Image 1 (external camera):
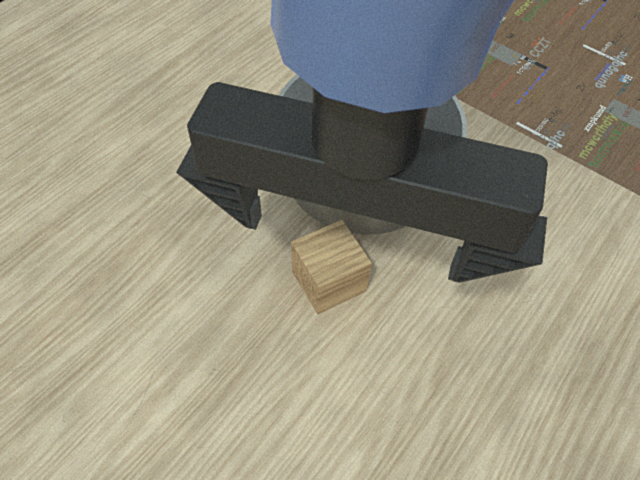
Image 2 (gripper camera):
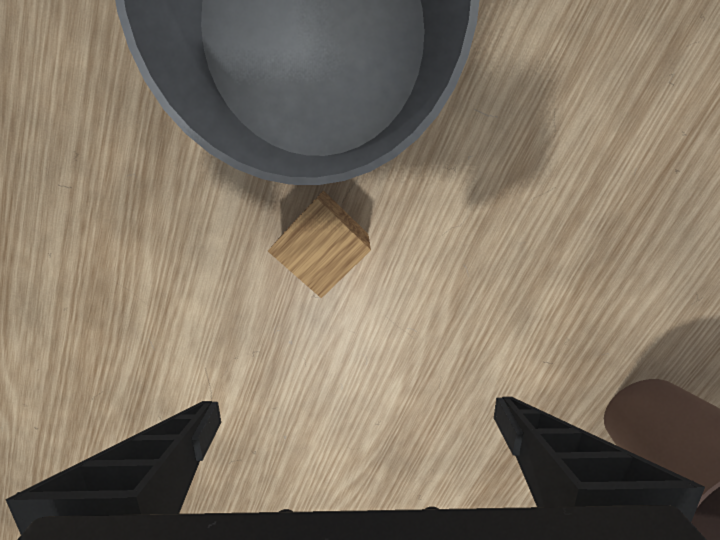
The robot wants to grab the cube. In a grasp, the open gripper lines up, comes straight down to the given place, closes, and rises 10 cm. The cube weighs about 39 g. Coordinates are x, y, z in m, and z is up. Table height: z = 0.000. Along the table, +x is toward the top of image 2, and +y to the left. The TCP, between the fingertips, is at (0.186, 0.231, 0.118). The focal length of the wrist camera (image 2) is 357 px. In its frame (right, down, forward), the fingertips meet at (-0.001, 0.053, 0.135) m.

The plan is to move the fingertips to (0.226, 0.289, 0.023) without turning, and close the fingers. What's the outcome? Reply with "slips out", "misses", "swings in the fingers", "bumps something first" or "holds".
bumps something first

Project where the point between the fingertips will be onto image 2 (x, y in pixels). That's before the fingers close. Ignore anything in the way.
(257, 245)
